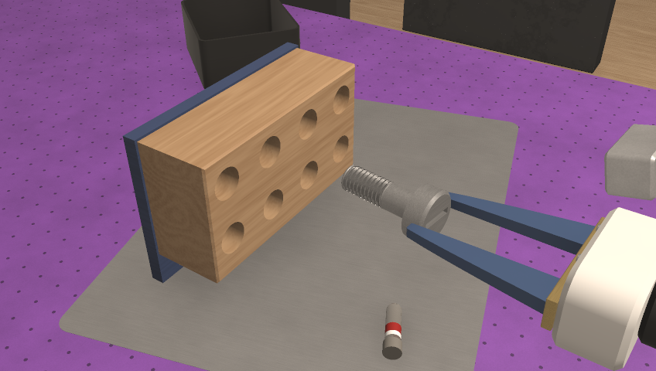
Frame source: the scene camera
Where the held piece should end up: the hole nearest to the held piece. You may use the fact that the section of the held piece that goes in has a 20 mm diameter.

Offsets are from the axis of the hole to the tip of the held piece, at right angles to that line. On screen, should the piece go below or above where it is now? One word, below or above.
below
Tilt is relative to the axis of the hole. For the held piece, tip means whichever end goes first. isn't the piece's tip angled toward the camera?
no
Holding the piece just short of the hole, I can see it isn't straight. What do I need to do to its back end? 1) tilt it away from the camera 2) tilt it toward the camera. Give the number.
1
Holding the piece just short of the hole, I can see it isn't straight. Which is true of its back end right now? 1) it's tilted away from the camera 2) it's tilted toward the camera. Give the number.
2
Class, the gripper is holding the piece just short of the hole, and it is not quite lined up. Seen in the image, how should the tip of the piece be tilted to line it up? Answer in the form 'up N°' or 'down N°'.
down 4°
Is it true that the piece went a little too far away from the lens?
Yes
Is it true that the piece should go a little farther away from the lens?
No
